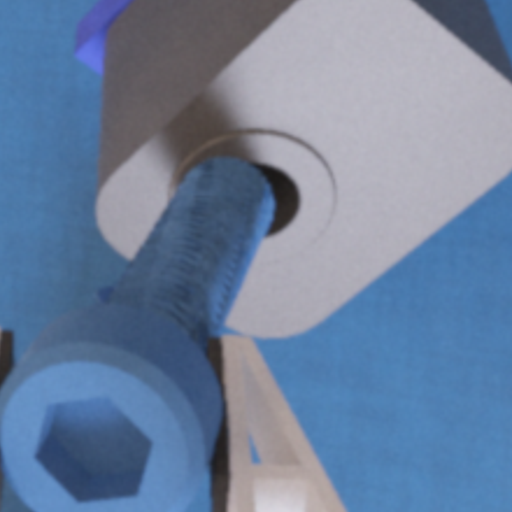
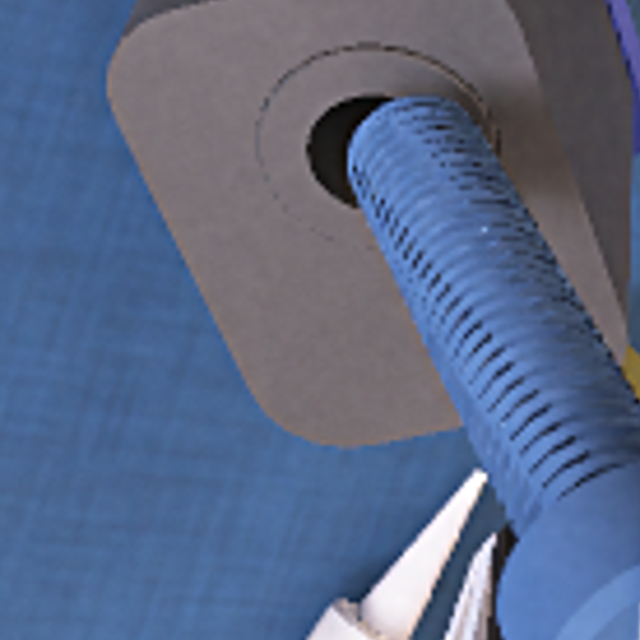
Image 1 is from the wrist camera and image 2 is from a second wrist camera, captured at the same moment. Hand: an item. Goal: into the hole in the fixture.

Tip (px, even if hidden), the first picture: [227, 200]
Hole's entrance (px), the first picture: [252, 202]
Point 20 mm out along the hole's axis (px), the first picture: [260, 278]
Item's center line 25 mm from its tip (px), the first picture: [197, 255]
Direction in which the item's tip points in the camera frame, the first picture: [0.28, -0.29, 0.92]
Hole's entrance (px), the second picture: [377, 155]
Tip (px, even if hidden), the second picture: [412, 152]
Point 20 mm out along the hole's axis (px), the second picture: [356, 260]
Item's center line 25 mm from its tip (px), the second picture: [475, 271]
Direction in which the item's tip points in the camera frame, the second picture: [-0.32, -0.50, 0.81]
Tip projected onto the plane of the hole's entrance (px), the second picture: [414, 138]
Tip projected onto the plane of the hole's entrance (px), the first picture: [226, 190]
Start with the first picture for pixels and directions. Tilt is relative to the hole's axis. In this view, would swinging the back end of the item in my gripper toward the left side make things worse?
Yes
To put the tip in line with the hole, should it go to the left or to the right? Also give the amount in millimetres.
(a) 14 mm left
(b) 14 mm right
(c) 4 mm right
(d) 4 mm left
c
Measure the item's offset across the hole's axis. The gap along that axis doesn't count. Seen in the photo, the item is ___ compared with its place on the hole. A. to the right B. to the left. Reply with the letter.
B
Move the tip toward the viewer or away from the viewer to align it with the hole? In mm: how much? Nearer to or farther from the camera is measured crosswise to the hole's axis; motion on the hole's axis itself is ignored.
3 mm away
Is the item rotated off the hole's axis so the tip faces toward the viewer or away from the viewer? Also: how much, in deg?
18.2° away
